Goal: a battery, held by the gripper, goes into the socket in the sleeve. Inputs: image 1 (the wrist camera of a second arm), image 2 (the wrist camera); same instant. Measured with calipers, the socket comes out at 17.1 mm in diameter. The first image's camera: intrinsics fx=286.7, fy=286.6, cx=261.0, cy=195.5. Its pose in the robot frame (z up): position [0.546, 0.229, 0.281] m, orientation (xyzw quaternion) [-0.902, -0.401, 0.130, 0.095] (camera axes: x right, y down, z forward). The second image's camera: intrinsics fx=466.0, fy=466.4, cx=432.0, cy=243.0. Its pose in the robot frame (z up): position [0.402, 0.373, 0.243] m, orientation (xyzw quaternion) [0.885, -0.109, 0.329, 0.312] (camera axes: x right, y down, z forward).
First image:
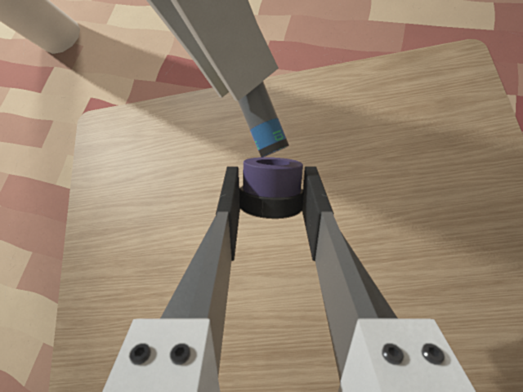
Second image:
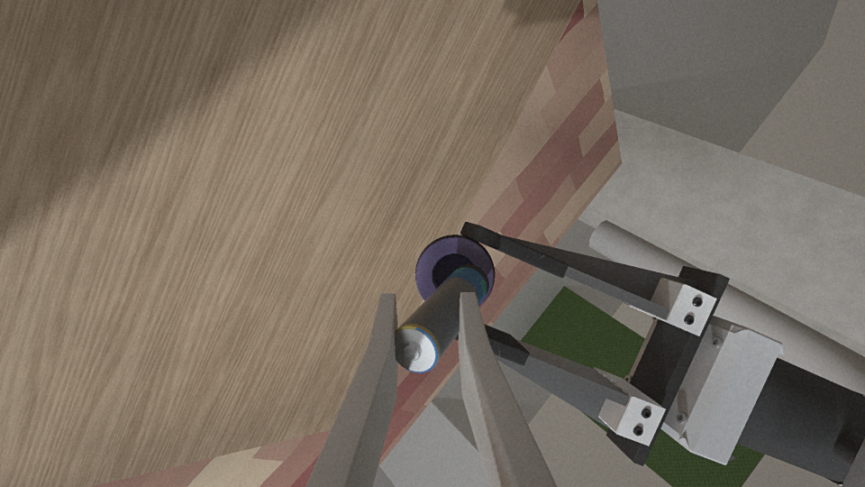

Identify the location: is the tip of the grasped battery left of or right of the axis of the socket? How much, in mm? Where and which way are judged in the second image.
right, 6.0 mm
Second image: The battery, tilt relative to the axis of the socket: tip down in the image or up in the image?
up
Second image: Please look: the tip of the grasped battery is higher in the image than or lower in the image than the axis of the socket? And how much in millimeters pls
lower, 2.0 mm
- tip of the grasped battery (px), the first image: [275, 152]
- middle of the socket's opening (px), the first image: [273, 162]
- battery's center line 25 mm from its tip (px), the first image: [254, 101]
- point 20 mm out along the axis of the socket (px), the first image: [275, 120]
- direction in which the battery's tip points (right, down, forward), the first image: [0.39, 0.92, 0.10]
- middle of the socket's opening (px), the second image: [454, 276]
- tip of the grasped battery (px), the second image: [470, 282]
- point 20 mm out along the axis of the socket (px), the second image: [453, 278]
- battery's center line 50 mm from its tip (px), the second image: [413, 350]
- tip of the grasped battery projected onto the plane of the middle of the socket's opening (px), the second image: [470, 281]
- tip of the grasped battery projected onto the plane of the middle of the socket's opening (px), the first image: [274, 164]
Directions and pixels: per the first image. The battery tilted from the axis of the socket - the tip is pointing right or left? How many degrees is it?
right, 26°
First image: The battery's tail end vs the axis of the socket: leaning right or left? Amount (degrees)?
left, 26°
